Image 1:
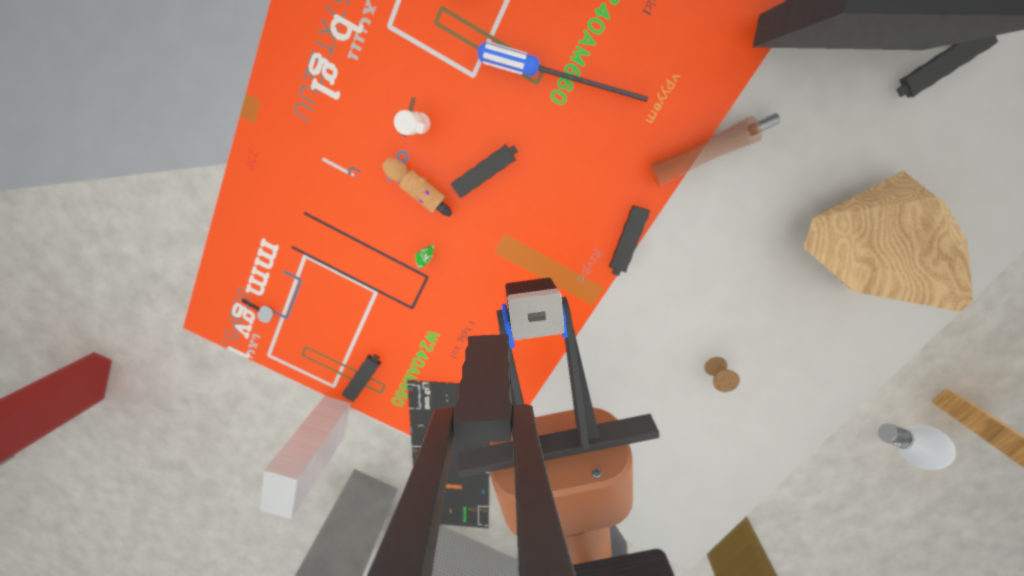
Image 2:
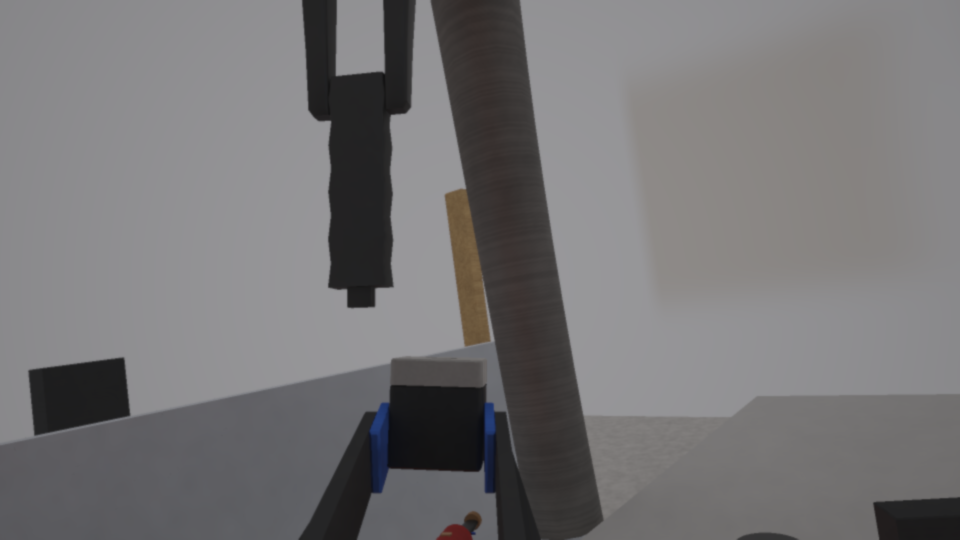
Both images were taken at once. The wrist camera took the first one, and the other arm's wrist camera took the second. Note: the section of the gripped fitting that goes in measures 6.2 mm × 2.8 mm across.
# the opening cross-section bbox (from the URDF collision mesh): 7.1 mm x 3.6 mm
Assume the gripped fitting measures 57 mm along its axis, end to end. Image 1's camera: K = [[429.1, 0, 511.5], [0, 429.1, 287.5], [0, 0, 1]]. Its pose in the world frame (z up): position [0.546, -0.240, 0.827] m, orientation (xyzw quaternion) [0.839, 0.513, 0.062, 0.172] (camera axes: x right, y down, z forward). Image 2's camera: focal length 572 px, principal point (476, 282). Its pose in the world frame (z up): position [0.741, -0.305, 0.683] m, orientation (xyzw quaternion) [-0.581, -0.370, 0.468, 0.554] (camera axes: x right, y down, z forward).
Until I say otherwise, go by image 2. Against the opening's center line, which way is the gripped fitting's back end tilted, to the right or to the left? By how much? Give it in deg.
2.6° left
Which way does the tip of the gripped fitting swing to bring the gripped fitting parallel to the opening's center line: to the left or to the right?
Left
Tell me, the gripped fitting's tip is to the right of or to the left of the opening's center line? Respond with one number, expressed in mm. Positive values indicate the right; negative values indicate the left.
-19.3
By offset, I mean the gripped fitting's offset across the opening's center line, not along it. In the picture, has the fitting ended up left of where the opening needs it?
Yes
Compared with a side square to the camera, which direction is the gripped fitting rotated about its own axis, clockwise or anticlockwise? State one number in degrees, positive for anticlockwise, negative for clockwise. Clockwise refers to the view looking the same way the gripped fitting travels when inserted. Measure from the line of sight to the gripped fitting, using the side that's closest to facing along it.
-20.5
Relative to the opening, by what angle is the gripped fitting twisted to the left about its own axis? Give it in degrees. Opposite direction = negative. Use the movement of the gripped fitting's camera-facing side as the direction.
5.0
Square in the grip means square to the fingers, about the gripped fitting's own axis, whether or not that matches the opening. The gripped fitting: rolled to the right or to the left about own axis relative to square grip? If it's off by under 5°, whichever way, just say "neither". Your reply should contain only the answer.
neither
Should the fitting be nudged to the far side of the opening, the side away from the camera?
No
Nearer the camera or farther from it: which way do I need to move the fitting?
Nearer the camera.
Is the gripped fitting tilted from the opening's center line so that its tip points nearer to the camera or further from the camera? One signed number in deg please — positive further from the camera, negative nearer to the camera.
-0.9
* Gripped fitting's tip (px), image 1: (488, 338)
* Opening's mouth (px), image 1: (537, 316)
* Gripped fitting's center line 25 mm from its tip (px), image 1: (486, 369)
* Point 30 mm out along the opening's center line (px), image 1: (548, 348)
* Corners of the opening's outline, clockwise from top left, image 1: (527, 313), (545, 311), (546, 320), (528, 322)
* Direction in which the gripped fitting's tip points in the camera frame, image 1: [-0.02, -0.28, 0.96]
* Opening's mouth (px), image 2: (441, 358)
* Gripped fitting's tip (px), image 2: (361, 307)
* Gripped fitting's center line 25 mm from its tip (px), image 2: (360, 204)
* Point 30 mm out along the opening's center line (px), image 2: (445, 232)
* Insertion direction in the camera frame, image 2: [-0.02, 0.99, -0.10]
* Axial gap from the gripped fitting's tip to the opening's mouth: 11.5 mm
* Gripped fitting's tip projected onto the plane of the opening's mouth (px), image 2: (359, 356)
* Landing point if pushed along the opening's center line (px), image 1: (488, 326)
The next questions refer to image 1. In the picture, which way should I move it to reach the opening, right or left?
right
